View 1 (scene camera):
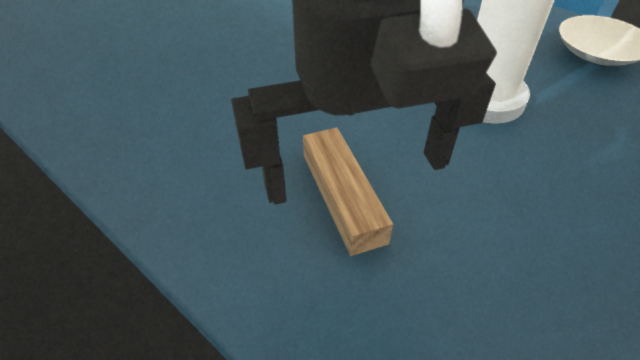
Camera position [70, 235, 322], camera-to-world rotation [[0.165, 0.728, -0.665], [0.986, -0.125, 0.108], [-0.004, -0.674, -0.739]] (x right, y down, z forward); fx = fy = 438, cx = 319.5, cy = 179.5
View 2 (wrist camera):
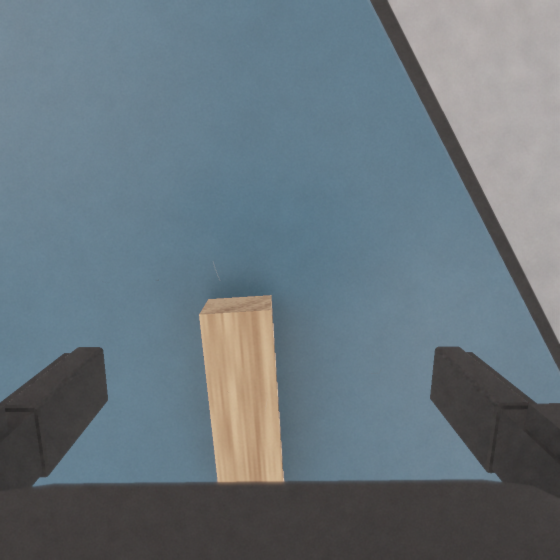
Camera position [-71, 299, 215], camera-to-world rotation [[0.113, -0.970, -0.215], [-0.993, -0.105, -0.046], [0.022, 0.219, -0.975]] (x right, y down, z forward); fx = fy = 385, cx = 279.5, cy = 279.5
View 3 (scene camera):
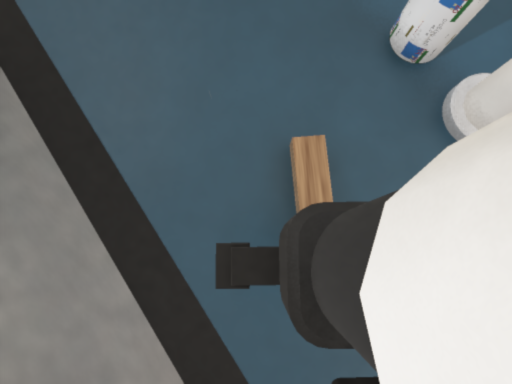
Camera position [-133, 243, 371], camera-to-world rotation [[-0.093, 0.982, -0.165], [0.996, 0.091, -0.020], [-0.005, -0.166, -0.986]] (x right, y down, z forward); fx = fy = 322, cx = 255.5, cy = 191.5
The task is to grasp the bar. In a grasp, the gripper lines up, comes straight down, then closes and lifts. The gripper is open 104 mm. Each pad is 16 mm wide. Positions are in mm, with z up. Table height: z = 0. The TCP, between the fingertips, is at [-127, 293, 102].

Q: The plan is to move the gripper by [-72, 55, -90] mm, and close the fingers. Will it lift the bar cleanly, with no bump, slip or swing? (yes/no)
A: no

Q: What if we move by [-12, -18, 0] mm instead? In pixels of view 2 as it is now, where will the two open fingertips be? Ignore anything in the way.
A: [163, 414] and [478, 412]

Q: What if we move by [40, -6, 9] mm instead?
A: [116, 255] and [494, 257]

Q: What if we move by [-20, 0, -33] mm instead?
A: [139, 381] and [390, 380]
